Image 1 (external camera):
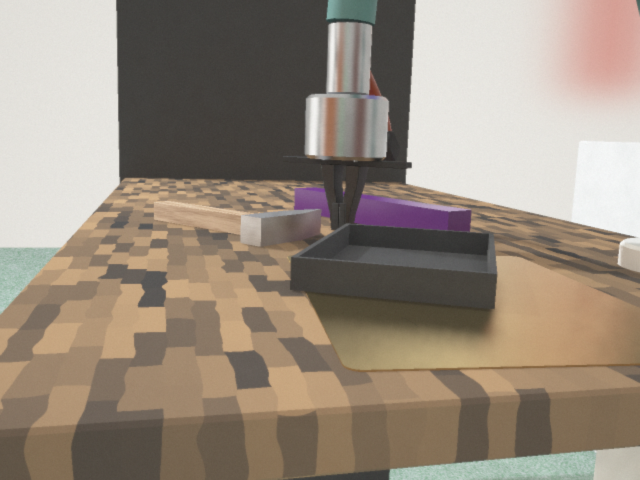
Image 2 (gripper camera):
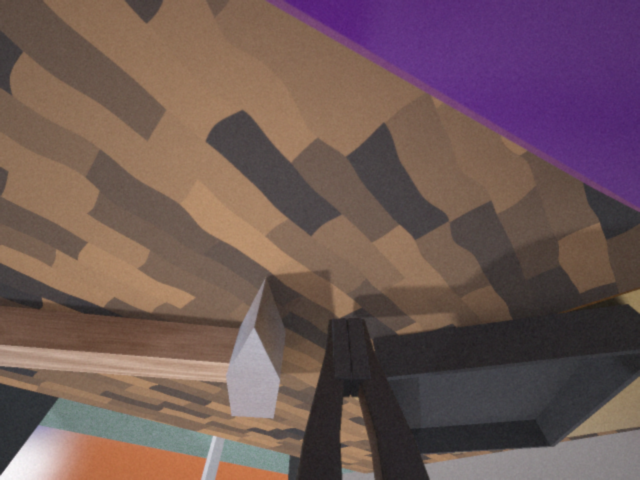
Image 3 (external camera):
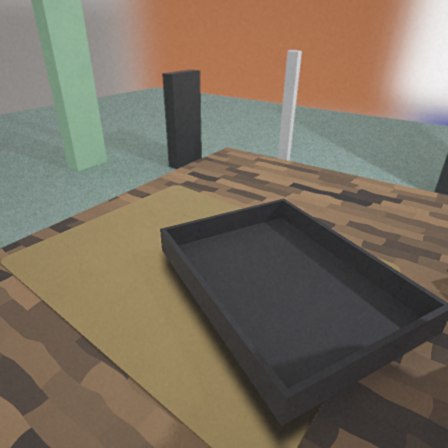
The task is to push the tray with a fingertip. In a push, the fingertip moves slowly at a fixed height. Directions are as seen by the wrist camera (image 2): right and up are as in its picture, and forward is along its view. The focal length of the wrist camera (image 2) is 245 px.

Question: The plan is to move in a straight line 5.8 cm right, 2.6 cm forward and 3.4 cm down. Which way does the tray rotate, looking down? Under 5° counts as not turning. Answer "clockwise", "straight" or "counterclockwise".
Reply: straight

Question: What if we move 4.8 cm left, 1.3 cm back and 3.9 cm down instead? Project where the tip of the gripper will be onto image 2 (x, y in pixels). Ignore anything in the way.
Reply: (242, 425)
